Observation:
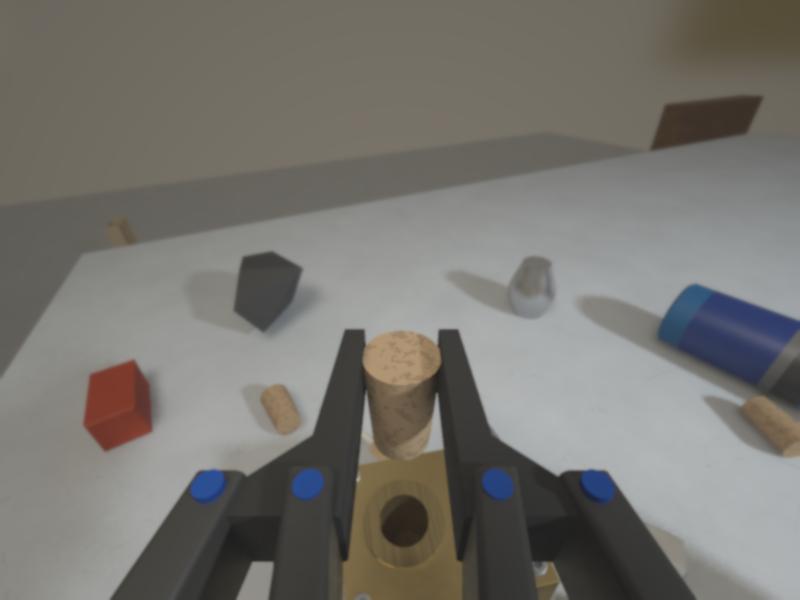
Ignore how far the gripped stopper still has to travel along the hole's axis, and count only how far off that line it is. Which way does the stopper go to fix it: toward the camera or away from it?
Away from the camera, 0.7 mm.
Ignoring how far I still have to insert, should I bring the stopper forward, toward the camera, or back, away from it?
I should bring it back.
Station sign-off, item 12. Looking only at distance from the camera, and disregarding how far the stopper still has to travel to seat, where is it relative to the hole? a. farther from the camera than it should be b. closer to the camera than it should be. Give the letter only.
b
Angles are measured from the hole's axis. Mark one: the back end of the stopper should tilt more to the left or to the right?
left
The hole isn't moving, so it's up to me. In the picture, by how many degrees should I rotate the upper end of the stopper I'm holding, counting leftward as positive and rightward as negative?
2°
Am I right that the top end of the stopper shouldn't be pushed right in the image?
Yes
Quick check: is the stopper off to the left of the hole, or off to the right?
It's off to the right.
